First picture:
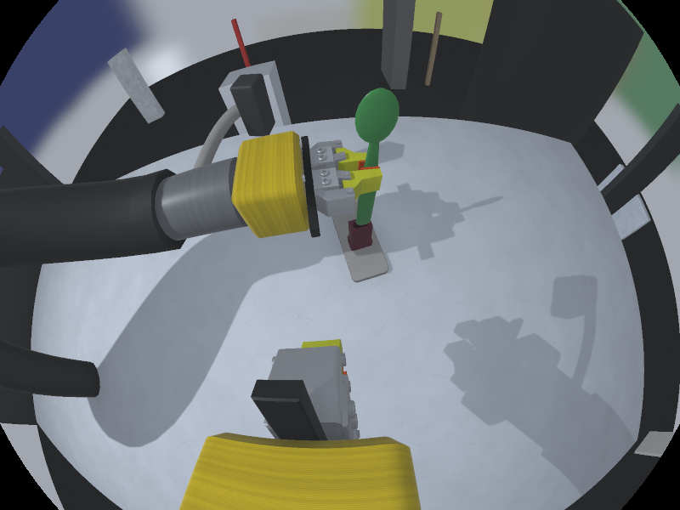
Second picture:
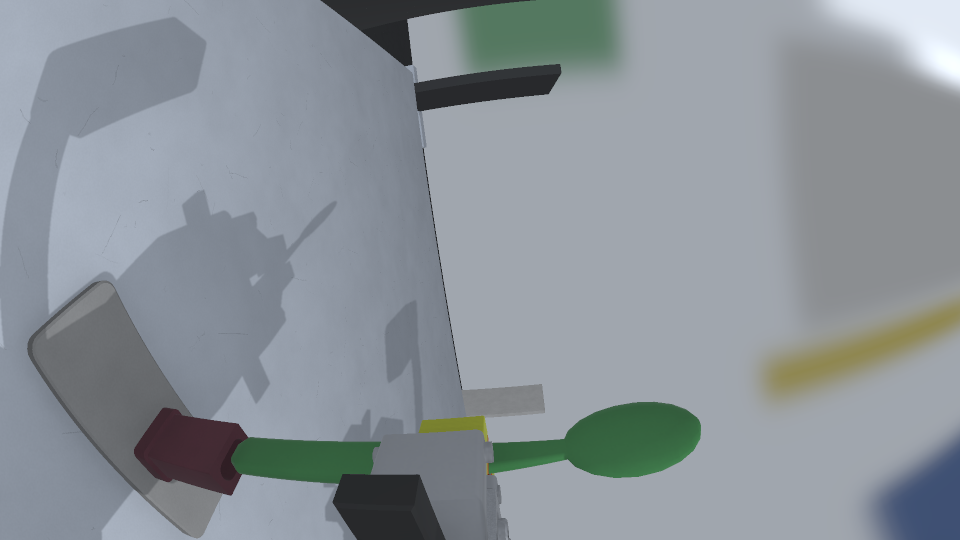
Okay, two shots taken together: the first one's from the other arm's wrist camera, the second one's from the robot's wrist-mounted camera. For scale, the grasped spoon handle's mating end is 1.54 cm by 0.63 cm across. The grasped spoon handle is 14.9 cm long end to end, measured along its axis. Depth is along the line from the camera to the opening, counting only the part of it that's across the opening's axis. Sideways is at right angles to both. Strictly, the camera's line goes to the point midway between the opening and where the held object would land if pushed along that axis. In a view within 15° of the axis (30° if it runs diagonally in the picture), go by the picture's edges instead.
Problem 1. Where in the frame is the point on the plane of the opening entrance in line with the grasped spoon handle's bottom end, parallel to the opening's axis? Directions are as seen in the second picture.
[236, 454]
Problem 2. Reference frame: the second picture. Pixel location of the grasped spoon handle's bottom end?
[237, 454]
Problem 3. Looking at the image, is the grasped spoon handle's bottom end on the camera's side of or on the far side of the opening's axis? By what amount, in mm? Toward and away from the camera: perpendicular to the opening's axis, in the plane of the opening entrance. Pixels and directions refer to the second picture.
1.5 mm to the far side
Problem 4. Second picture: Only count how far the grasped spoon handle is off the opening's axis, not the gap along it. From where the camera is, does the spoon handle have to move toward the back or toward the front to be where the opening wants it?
front
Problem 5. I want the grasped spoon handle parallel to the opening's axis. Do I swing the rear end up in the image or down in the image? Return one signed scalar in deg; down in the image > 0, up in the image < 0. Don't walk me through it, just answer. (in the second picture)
+2
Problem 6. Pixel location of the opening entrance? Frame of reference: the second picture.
[233, 459]
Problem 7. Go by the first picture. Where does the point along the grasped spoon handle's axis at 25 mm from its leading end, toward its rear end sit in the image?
[364, 209]
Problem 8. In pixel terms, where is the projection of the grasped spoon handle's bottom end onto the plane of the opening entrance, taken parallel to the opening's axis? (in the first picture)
[362, 223]
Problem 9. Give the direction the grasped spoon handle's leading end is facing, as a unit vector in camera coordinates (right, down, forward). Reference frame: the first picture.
[0.01, 0.38, 0.92]
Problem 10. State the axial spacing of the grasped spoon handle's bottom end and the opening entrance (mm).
0.4
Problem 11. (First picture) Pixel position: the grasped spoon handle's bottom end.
[363, 223]
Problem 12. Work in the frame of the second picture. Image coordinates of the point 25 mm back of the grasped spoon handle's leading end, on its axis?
[295, 459]
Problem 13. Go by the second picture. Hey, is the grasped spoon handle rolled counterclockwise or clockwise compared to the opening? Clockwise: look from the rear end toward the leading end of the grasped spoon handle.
Clockwise
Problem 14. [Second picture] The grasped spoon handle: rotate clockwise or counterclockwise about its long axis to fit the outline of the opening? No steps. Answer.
Counterclockwise
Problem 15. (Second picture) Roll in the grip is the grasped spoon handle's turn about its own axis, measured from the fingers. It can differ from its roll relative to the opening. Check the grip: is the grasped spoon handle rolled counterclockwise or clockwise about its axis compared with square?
Counterclockwise
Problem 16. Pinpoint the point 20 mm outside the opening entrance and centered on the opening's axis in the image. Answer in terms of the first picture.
[360, 213]
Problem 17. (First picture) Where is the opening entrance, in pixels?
[360, 223]
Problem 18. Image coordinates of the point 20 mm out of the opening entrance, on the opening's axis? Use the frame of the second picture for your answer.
[278, 466]
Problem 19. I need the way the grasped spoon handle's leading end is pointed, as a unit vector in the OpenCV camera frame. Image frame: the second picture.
[-0.99, 0.12, 0.06]
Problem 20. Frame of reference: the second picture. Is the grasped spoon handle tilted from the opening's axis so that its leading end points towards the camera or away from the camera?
Towards
